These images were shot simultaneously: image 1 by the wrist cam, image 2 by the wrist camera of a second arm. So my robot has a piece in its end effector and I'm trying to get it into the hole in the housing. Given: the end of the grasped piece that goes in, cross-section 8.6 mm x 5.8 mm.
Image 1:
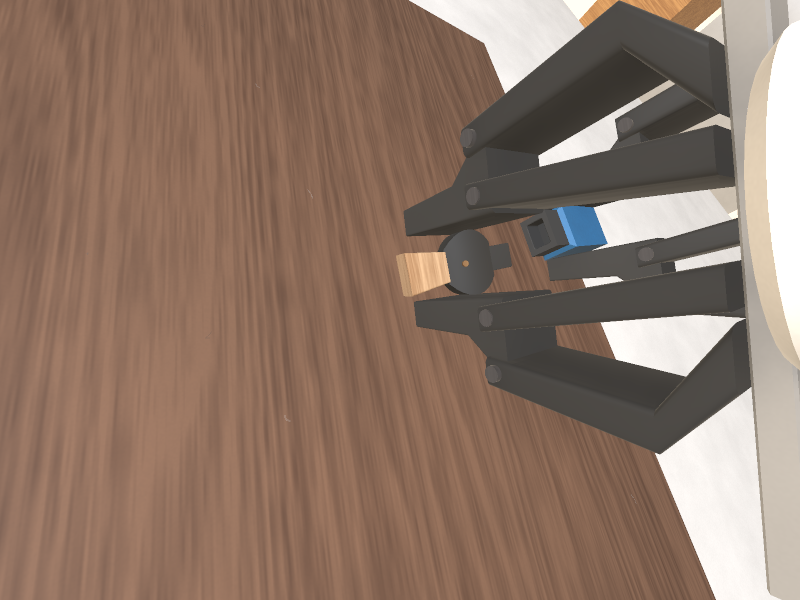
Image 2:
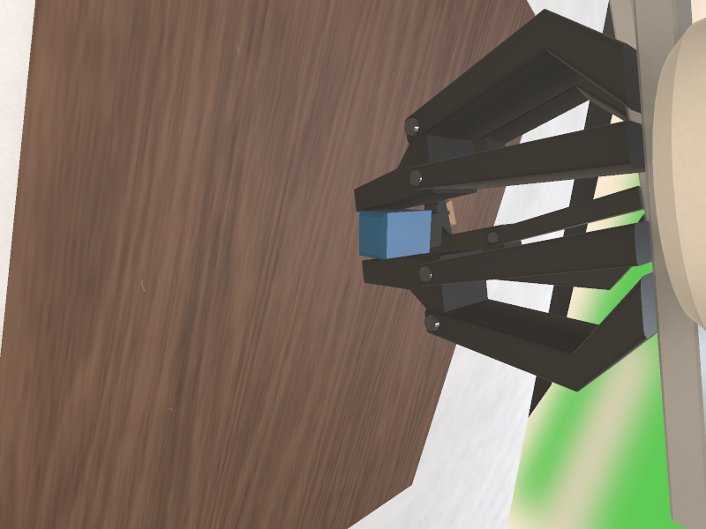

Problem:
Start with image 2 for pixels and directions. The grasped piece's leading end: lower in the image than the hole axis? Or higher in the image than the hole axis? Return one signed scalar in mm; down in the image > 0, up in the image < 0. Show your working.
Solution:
Tip at (431, 215), hole at (430, 228)
Gap along the axis ≈ 11.5 mm
Pushed straight in, it lands at (416, 217)
Its miss has a component of 12.7 px up in the image
Scale that way ≈ 2.3 px/mm
Offset = 12.7 / 2.3 = 5.5 mm
Answer: -5.5
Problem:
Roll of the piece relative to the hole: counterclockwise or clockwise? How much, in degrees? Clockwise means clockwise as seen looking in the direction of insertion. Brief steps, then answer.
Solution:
Across its tip, its midline runs from (429, 207) to (433, 224)
Matched to the hole, that would run from (432, 207) to (430, 224)
So it's rolled about 15° clockwise
Answer: clockwise, 15 degrees
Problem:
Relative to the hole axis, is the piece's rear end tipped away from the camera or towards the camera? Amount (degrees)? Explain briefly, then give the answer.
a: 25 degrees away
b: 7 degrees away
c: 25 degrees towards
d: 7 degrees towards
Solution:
Tip at (431, 215)
30 mm back along its center line: (441, 214)
If it were straight, that would be at (465, 213)
The difference has a component of 20.9 px away from the camera
At about 1.67 px/mm, that's 20.9 / 1.67 = 12.5 mm
Its rear end leans asin(12.5 / 30) = 25° that way, so its tip points towards the camera
Answer: a
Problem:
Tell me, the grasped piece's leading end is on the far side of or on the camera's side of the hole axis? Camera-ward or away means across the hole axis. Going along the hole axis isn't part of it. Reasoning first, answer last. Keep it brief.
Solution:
Image 2: tip at (431, 215), hole at (430, 228)
Image 1: tip at (506, 255), hole at (538, 233)
Let g be the gap along the axis, d the offset away from image 2's camera, and s the offset downward in image 2
s ≈ -5.5 mm
In image 2 it looks 0.9 mm out along the axis: 0.58 g - 0.82 d - 0.02 s = 0.9
In image 1 it looks 10.8 mm out along the axis: 0.52 g + 0.83 d + 0.21 s = 10.8
Solving: g = 11.5 mm, d = 7.2 mm
Answer: far side
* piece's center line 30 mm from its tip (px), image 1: (429, 270)
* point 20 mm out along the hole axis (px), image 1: (505, 235)
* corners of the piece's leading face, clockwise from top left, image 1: (500, 244), (508, 243), (512, 265), (504, 266)
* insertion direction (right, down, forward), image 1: [0.76, -0.12, 0.63]
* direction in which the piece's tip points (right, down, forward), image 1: [0.95, -0.20, 0.25]
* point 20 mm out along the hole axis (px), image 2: (456, 225)
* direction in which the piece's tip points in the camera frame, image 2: [-0.38, 0.15, -0.91]
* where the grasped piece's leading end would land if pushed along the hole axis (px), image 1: (524, 253)
